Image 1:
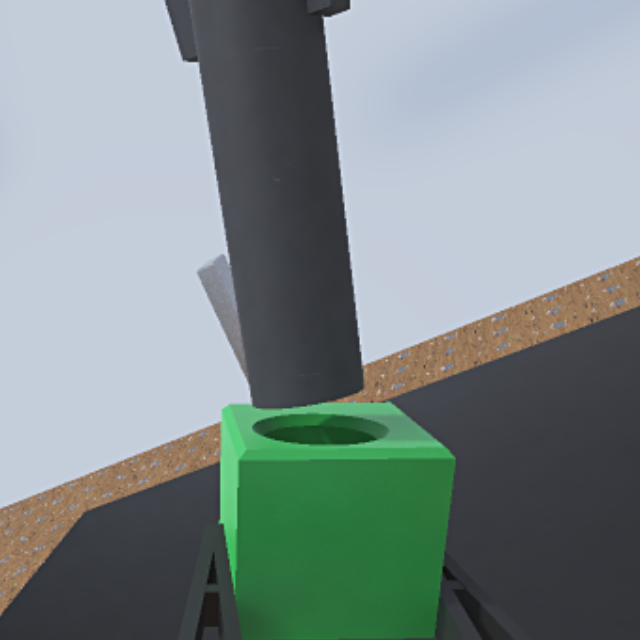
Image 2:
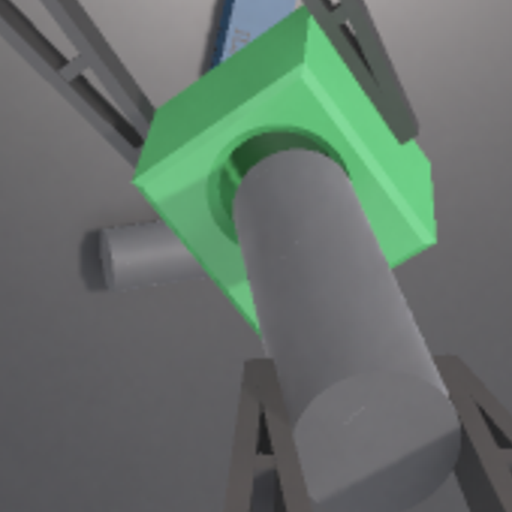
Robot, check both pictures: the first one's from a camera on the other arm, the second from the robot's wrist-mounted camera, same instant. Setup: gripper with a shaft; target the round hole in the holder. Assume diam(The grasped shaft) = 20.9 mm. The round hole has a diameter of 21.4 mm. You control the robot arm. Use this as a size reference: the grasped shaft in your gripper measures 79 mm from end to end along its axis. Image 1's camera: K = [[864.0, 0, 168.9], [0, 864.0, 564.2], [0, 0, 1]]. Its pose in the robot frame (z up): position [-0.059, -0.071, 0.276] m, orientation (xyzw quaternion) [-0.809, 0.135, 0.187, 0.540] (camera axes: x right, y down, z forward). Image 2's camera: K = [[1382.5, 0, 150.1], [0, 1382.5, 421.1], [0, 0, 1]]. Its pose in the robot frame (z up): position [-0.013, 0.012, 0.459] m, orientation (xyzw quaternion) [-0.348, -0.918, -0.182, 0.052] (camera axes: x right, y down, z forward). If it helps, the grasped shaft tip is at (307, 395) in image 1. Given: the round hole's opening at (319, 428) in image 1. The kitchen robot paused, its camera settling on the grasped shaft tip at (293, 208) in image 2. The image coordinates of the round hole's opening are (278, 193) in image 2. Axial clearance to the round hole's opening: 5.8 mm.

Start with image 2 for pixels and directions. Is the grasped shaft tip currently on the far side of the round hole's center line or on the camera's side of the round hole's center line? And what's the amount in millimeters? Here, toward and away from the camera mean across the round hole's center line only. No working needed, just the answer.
0.2 mm to the camera's side

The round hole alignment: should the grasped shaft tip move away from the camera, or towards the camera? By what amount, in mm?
0.2 mm away

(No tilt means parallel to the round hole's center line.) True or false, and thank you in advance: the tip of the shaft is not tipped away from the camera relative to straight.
False

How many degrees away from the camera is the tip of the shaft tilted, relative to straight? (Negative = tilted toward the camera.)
5°

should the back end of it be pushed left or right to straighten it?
left
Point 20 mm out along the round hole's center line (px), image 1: (326, 318)
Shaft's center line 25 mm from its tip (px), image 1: (288, 255)
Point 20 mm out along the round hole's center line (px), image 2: (271, 245)
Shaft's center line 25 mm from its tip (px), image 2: (314, 267)
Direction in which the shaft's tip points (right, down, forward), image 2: [-0.04, -0.50, 0.86]
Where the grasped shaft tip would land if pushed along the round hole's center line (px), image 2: (295, 193)
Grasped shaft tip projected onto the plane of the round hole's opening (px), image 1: (306, 426)

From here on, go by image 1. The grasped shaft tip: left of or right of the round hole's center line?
Left

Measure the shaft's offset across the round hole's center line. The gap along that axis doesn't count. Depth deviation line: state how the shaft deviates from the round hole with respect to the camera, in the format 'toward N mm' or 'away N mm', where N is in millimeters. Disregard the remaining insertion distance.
away 1.3 mm

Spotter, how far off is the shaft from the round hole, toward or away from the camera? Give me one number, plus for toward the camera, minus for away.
-1.3 mm
